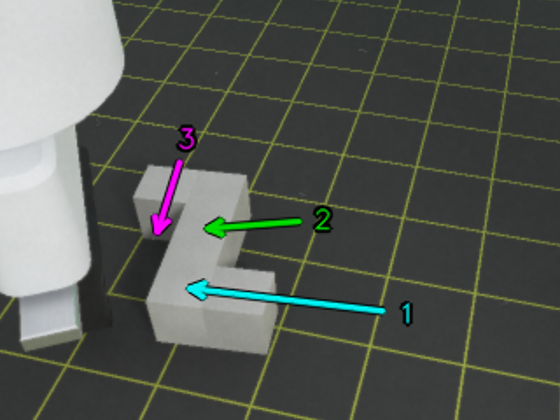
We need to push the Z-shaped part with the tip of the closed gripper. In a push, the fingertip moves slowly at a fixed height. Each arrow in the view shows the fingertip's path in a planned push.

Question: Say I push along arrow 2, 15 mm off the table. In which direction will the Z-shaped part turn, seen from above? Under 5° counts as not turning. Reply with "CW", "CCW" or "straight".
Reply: CCW

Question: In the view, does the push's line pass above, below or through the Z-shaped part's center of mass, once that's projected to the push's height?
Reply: Above it

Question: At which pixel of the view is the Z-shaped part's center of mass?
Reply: (204, 254)
